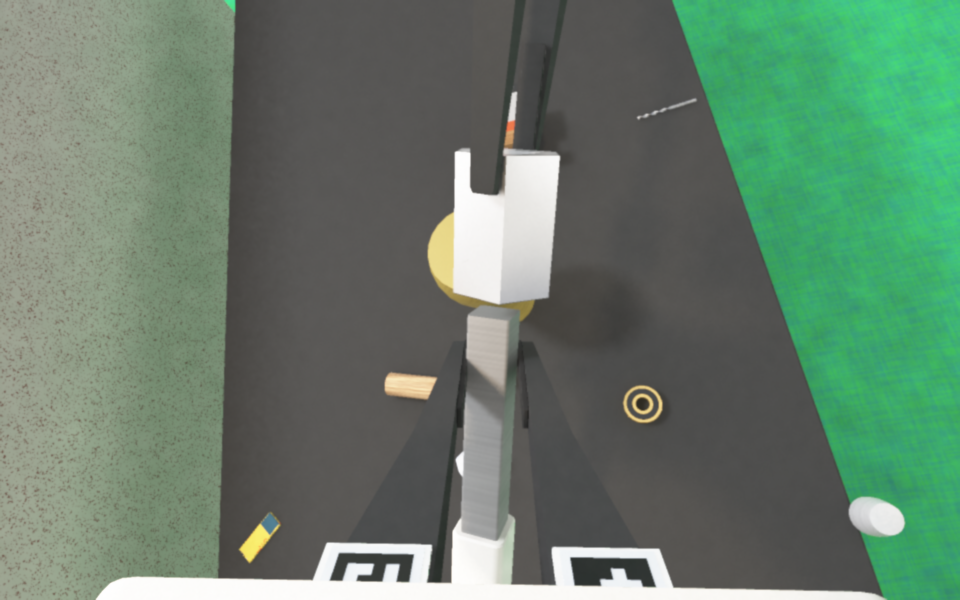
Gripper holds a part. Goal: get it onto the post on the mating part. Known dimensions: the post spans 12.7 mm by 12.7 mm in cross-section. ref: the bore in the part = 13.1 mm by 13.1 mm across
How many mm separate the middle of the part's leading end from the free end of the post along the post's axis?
8 mm
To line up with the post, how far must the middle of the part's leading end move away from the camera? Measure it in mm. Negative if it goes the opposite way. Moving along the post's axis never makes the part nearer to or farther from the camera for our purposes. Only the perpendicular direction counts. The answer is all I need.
2
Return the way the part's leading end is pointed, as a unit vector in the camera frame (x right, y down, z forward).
[-0.03, 0.94, 0.33]
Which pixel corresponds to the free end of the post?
(494, 312)
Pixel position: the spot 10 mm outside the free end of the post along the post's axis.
(496, 279)
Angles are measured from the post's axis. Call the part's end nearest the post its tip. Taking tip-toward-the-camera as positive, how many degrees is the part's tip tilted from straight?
-5 degrees
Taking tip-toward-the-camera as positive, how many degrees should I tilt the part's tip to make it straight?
5 degrees
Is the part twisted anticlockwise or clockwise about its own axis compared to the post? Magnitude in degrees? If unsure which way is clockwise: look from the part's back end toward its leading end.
15° clockwise
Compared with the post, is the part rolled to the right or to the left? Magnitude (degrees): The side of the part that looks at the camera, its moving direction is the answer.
15° left
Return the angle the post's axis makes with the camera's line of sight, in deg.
74
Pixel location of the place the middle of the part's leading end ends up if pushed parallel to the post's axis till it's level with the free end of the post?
(500, 315)
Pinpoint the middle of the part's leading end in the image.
(501, 287)
